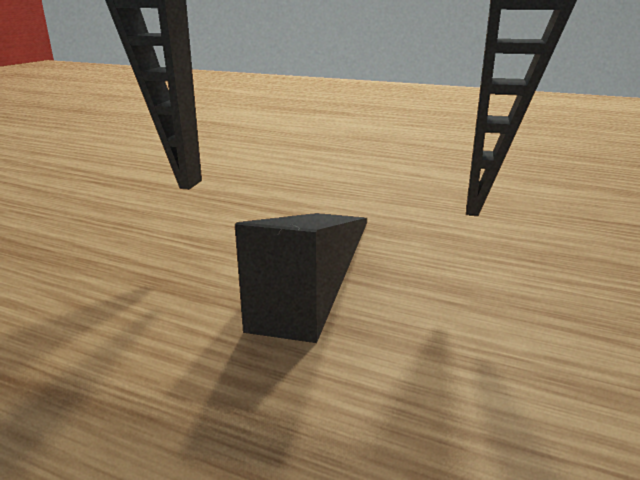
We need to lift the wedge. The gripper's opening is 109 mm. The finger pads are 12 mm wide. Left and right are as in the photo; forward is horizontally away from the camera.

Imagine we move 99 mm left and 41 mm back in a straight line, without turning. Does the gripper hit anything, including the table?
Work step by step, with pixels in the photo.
Path of the gripper's tip: (322, 196) to (17, 243)
Height above the table: 37 mm to 37 mm
After 58 mm, a finger hits the wedge at (317, 229).
Answer: Yes
